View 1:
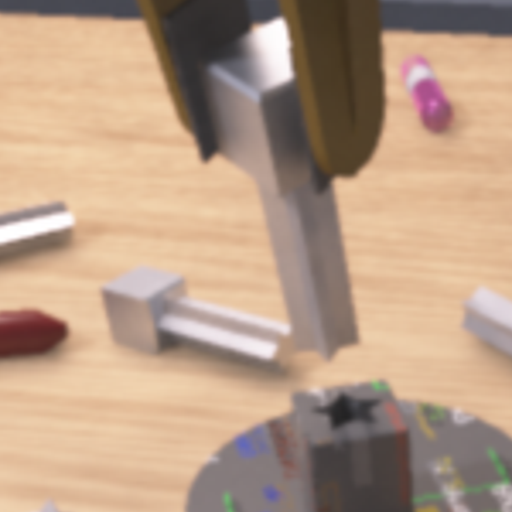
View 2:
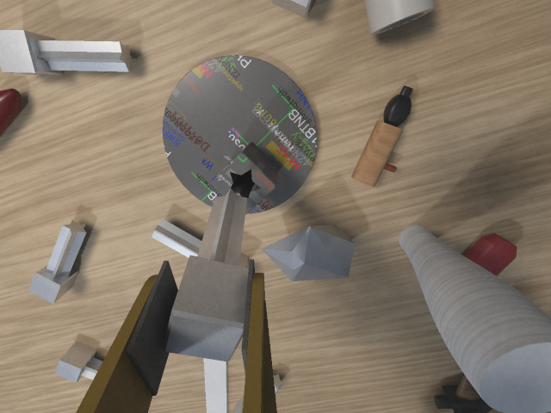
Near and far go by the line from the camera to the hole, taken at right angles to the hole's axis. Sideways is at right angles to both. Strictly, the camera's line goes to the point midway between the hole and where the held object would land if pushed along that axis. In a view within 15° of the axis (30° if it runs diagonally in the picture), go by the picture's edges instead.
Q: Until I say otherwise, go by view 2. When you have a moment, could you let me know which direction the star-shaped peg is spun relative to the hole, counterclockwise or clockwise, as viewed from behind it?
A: Counterclockwise
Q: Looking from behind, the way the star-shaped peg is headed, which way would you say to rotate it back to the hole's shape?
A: Clockwise.
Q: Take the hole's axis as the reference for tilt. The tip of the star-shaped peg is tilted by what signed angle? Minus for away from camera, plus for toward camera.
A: +9°
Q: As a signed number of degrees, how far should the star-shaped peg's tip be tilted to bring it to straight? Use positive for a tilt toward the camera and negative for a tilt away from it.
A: -9°
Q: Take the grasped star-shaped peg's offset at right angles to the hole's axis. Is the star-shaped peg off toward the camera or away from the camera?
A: away from the camera
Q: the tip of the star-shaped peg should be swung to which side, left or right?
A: right
